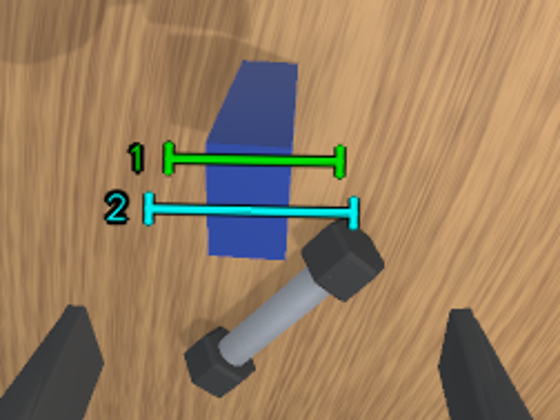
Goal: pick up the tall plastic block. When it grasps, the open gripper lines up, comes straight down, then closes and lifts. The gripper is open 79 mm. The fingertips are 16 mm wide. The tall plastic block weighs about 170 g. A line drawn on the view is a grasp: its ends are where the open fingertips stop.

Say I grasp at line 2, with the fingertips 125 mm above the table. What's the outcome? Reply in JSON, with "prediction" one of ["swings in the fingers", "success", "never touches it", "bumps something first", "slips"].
{"prediction": "never touches it"}
